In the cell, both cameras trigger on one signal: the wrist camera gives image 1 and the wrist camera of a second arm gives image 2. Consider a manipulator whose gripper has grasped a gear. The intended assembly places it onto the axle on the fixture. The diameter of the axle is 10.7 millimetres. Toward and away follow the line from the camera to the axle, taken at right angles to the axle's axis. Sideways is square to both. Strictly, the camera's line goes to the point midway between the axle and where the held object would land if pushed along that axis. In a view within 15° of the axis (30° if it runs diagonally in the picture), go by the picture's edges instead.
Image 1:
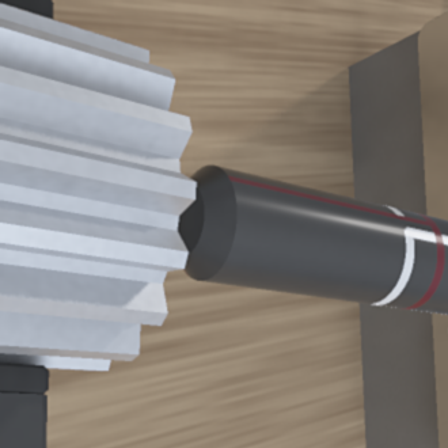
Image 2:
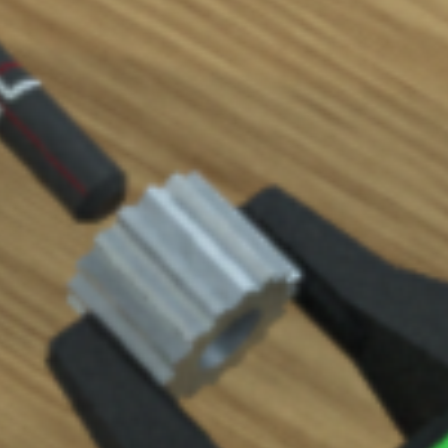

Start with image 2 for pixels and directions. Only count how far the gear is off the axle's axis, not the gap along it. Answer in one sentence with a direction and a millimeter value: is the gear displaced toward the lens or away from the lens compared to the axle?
It is displaced 1.3 mm away from the lens.

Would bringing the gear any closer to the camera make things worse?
No

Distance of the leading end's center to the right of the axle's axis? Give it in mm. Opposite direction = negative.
-0.6

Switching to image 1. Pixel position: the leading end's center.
[109, 210]

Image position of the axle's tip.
[184, 219]

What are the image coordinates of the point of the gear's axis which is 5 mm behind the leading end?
[50, 199]

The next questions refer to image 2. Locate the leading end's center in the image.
[135, 239]

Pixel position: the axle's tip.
[109, 206]

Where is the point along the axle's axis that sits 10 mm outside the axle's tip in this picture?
[152, 251]

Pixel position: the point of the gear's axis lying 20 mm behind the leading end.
[223, 331]

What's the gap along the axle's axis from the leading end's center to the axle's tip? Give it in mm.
6.2 mm

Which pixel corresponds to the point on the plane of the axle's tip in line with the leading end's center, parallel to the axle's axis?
[109, 211]

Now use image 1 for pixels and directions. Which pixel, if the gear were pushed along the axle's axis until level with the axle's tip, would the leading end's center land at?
[176, 222]

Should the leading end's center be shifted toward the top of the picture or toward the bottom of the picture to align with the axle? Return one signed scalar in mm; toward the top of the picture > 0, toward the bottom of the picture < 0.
0.4
